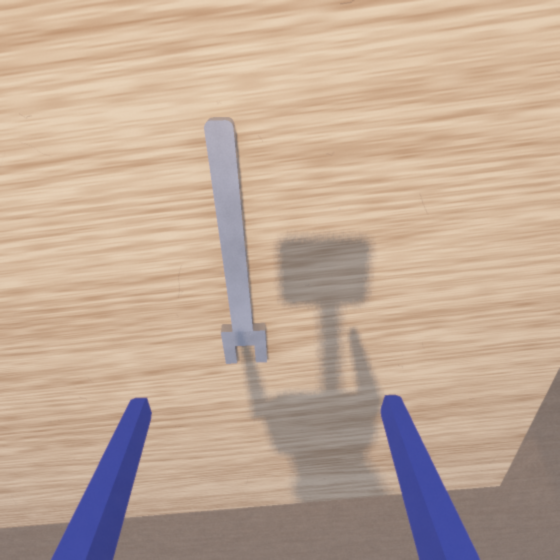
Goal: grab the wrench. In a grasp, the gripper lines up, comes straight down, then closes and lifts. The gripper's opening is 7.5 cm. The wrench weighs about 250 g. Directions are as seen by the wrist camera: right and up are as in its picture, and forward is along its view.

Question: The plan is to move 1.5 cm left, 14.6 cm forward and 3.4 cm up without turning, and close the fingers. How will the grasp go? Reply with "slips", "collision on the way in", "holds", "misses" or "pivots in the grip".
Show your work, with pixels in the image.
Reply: Open fingertips: (203, 287) and (305, 287)
Their height above the table: 0.4 cm
Way in: clear.
The fingers overlap it by 0.5 cm from their tips.
Width at the pads: 1.6 cm
Once gripped, the pads press on it head-on.
Weight: about 250 g
Center of mass: (237, 275), 1.1 cm horizontally from the middle of where it's gripped
The pads can hold that.
Answer: holds
